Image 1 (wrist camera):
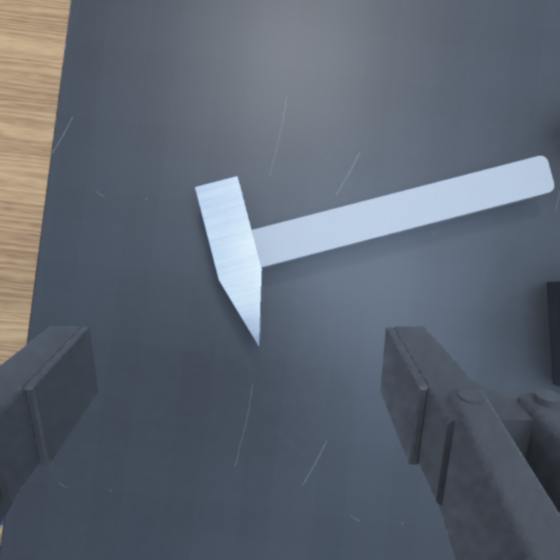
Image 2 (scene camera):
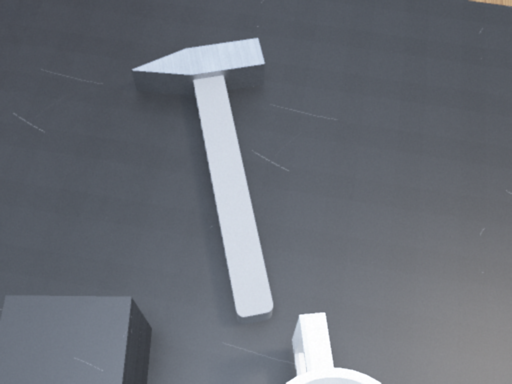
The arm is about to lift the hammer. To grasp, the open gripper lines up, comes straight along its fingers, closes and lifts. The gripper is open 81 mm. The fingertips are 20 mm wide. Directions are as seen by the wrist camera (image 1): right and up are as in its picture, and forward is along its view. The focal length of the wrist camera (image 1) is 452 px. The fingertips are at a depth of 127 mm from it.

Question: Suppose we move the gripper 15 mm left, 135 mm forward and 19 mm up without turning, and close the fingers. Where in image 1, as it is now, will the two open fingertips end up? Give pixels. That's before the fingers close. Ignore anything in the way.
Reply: (164, 285) and (304, 285)

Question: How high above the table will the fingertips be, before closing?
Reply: 8 mm

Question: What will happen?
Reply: It's held firmly, and lifts cleanly.

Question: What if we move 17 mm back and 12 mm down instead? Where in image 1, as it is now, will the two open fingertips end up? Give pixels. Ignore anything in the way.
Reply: (66, 418) and (398, 418)

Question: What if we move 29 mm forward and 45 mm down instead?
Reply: (128, 475) and (363, 474)

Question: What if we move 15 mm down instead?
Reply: (94, 412) and (382, 411)

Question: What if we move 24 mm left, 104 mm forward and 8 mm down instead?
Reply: (130, 338) and (288, 338)

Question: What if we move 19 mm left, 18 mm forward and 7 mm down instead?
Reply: (58, 371) and (311, 371)

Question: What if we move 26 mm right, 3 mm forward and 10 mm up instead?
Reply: (189, 321) and (469, 321)

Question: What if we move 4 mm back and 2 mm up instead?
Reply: (88, 355) and (385, 355)
